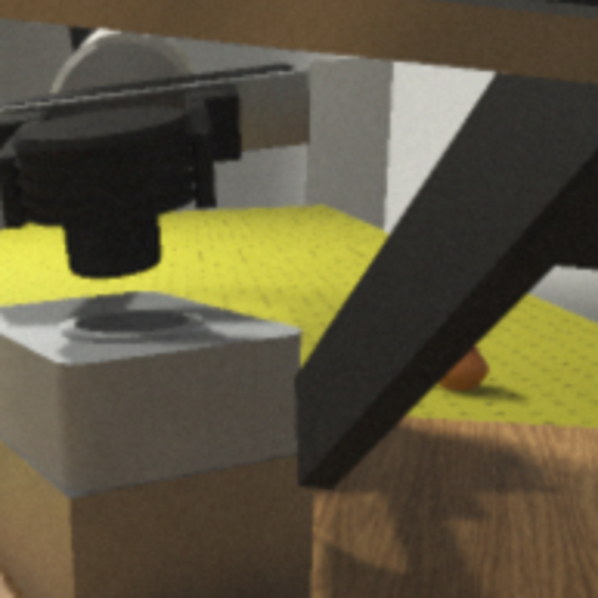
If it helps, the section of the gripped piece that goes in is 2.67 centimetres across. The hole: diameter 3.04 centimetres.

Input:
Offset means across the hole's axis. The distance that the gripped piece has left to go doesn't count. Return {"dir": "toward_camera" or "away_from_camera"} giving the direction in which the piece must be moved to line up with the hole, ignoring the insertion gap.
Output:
{"dir": "toward_camera"}
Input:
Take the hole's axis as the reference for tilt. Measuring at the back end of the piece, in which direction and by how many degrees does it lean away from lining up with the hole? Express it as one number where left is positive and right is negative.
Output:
+4°
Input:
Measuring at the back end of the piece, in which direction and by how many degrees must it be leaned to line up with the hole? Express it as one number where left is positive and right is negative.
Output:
-4°
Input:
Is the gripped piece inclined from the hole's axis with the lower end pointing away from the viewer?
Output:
yes
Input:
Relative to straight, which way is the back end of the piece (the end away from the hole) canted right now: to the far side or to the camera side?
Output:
Camera side
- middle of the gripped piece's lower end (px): (115, 265)
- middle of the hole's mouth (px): (131, 321)
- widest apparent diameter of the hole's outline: 115 px
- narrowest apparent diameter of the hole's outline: 21 px
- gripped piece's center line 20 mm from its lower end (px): (107, 193)
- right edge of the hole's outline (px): (189, 319)
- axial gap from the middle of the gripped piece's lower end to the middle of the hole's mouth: 13 mm
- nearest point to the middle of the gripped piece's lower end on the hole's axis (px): (130, 273)
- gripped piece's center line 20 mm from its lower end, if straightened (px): (112, 191)
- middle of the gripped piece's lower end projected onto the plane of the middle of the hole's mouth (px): (117, 310)
